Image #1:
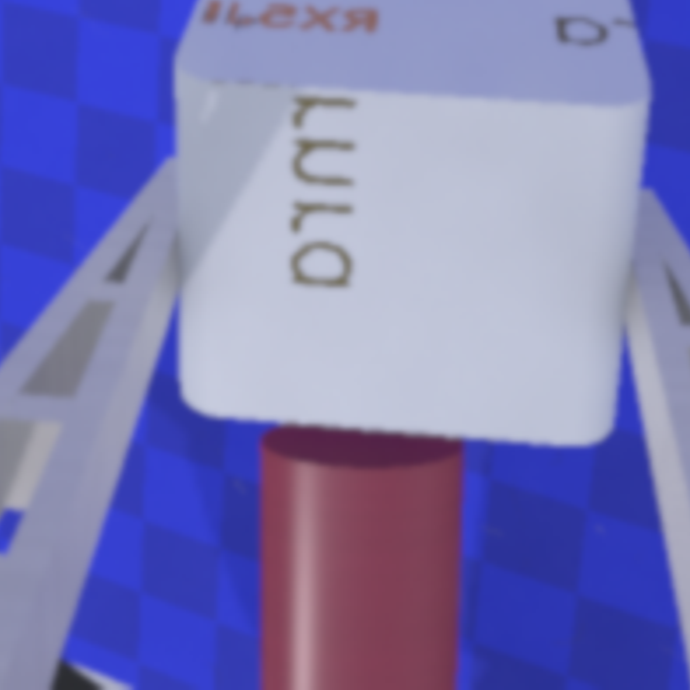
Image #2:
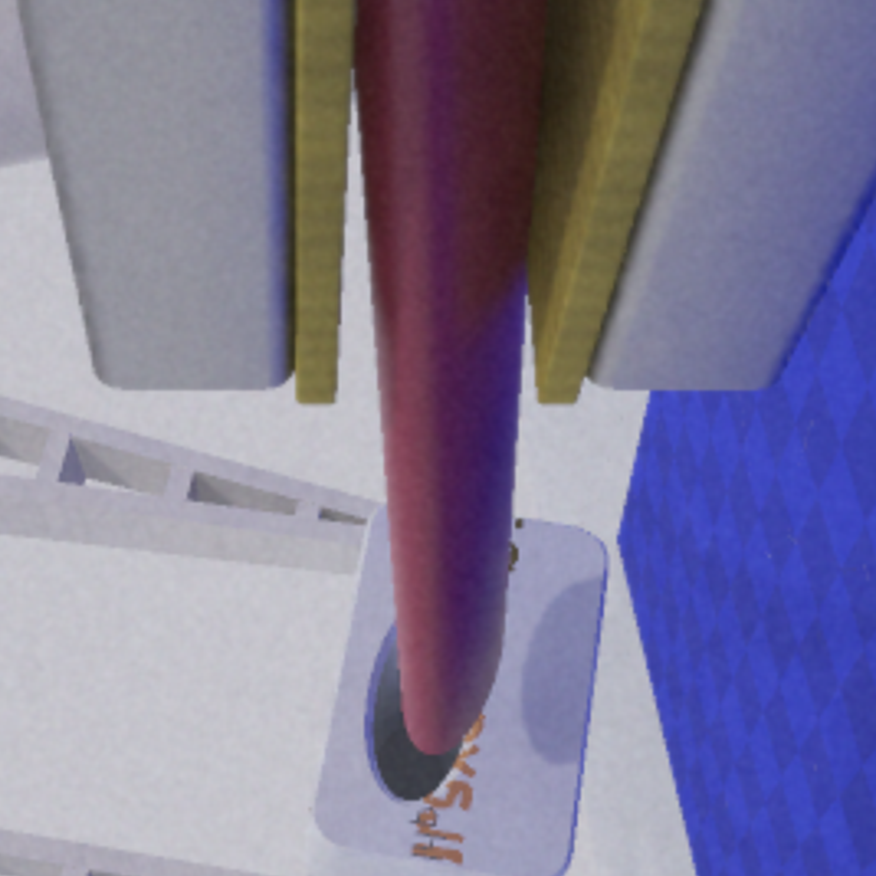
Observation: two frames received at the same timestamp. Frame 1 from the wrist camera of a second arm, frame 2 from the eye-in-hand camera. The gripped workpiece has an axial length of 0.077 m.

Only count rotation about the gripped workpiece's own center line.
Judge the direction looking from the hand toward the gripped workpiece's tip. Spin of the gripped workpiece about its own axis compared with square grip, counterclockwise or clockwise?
Clockwise
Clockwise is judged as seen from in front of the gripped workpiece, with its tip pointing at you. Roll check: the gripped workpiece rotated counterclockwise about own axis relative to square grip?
Yes
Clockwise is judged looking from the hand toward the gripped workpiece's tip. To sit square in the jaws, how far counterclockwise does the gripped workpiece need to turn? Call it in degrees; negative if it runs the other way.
15
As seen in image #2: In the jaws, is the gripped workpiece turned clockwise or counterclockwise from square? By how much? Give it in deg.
15° clockwise
